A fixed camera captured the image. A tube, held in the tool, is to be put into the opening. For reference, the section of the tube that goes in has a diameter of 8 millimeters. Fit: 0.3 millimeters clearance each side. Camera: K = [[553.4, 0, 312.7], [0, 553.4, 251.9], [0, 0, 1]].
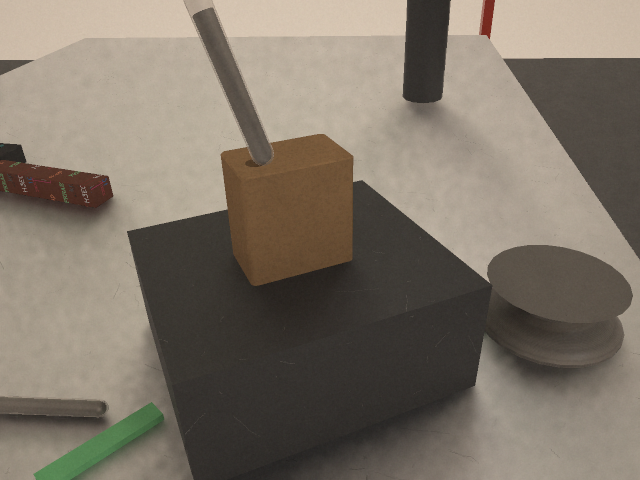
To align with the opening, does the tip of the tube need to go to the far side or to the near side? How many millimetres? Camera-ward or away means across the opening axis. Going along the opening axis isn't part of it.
30.6 mm to the far side

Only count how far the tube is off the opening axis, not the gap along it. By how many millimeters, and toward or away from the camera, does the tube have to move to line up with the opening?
30.6 mm away from the camera.

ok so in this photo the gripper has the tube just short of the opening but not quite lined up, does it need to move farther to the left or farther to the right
farther to the left

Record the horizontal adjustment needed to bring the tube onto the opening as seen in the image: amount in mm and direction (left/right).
4.2 mm left

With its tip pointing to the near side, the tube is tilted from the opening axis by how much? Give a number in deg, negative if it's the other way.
-1.2

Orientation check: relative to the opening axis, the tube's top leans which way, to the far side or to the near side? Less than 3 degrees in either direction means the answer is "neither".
neither

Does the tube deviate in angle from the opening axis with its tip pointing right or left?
right

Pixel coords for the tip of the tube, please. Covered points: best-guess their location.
(266, 163)

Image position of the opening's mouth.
(255, 162)

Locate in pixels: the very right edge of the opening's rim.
(266, 162)

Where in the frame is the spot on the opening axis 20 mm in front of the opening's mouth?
(251, 115)

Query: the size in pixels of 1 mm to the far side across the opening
1.0

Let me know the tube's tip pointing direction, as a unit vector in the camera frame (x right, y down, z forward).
[0.32, 0.77, 0.55]

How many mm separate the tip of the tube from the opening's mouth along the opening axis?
12.0 mm

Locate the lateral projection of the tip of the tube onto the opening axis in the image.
(252, 134)

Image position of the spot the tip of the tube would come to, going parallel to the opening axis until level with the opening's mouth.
(269, 194)
